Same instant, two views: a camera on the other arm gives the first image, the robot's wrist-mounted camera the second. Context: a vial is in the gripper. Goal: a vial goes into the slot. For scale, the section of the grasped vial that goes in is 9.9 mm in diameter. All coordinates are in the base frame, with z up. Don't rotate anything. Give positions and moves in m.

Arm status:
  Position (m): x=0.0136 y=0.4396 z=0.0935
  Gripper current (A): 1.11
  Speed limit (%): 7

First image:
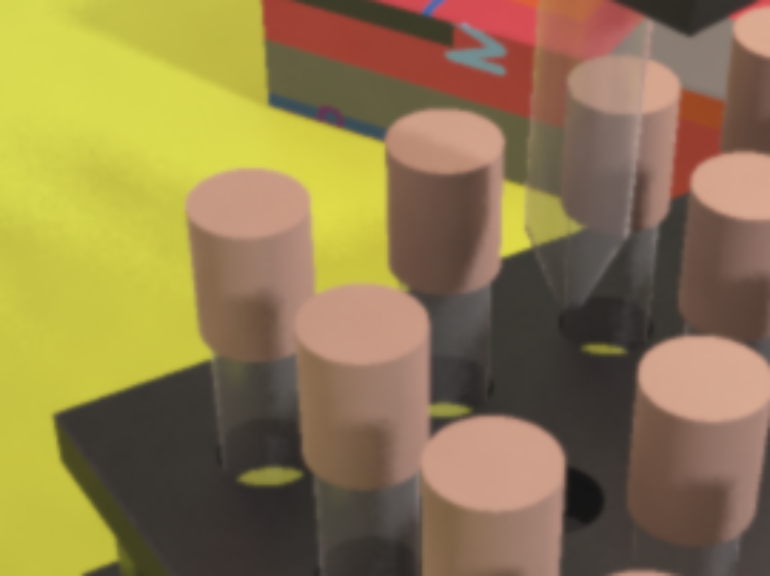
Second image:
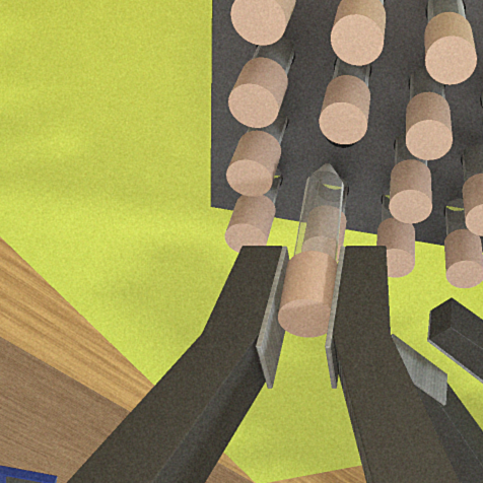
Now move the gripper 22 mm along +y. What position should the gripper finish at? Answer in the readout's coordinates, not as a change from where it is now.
x=0.0136 y=0.4616 z=0.0935

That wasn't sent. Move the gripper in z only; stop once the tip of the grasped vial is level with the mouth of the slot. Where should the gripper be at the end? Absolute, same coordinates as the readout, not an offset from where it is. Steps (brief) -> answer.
Now at x=0.0136 y=0.4396 z=0.0935
Move by x=0.0000 y=0.0000 z=-0.0230
x: 0.0136 + 0.0000 = 0.0136
y: 0.4396 + 0.0000 = 0.4396
z: 0.0935 - 0.0230 = 0.0705
Answer: x=0.0136 y=0.4396 z=0.0705
